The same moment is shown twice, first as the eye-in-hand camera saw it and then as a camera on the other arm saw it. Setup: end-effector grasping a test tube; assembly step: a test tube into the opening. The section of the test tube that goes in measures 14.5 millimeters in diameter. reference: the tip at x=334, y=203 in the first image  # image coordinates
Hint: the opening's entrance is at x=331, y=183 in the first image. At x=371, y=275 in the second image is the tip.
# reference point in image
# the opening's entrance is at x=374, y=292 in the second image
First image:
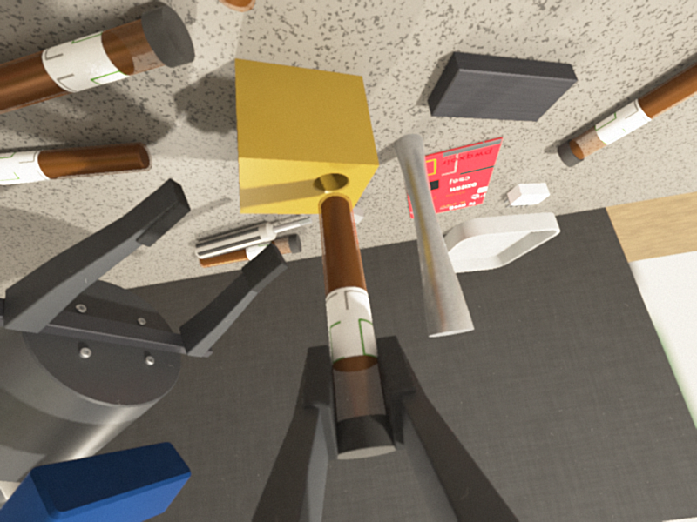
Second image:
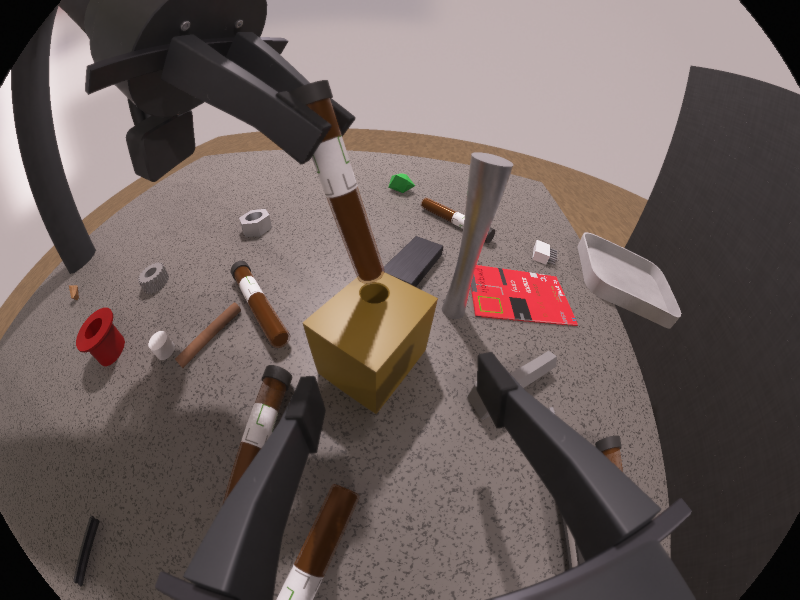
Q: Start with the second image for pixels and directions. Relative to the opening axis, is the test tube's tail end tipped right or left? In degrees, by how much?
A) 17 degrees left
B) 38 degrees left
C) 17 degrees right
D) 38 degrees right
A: A

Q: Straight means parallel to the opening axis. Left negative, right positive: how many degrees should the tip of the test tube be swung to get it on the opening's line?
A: -17°

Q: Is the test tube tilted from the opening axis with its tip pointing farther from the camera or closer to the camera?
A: Closer

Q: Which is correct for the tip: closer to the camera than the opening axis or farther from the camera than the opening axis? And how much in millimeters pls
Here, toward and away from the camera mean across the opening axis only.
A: Farther, 0.8 mm

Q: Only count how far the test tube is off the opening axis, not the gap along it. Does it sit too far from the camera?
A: Yes.

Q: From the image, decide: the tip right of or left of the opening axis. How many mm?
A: Left, 1.5 mm
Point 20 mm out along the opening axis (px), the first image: x=336, y=224
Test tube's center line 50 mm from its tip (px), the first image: x=347, y=306
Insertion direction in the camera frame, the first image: [-0.14, -0.94, 0.31]
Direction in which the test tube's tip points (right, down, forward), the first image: [-0.13, -0.80, 0.59]
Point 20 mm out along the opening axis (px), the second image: x=374, y=262
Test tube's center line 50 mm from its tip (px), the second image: x=339, y=184
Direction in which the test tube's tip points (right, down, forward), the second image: [0.23, 0.74, 0.63]
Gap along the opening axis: 11.1 mm
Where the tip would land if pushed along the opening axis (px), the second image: x=371, y=291
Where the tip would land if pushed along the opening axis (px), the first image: x=331, y=181

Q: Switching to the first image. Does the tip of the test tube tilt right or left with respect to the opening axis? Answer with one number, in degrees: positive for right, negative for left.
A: 0
